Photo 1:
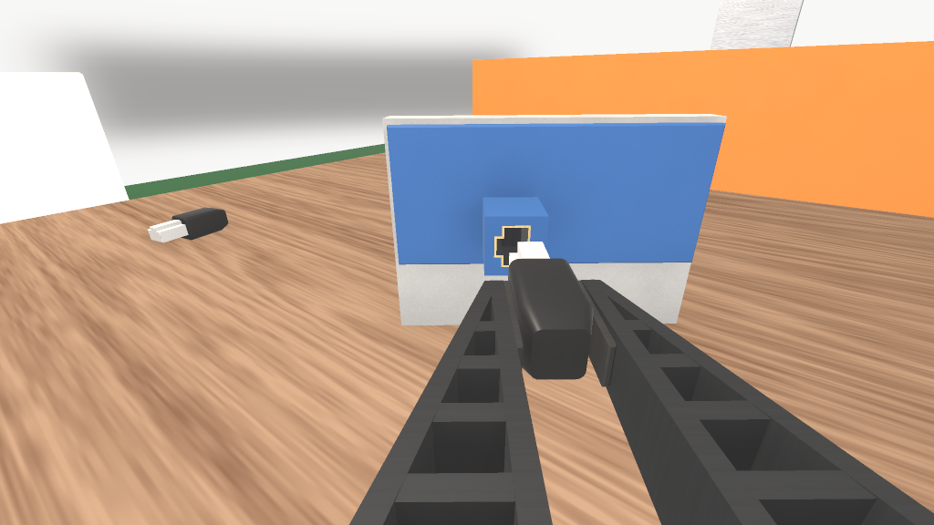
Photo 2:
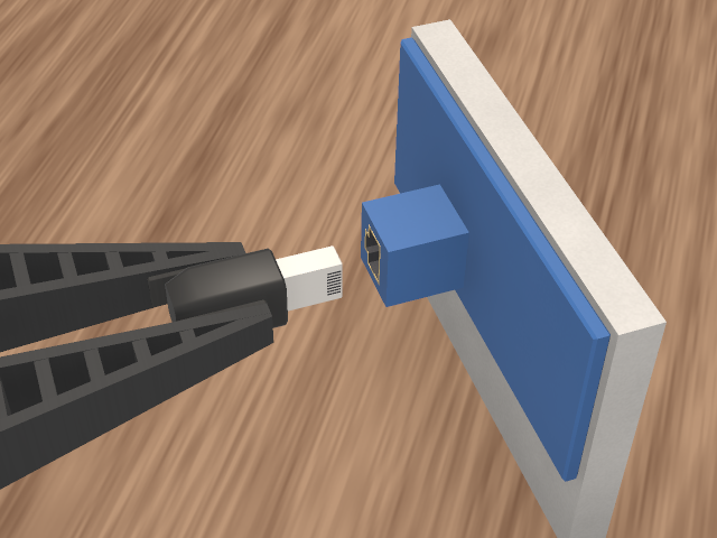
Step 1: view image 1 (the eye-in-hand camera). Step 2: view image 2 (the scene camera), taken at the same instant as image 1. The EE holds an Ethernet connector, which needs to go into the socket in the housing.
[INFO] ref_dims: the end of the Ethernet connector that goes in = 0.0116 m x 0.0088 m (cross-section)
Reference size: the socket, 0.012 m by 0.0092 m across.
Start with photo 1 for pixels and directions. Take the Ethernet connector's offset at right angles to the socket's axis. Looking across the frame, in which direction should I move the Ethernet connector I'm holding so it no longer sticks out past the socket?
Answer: To the left.

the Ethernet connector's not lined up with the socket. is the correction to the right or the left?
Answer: to the left

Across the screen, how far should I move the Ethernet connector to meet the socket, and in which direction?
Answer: 2.4 mm to the left
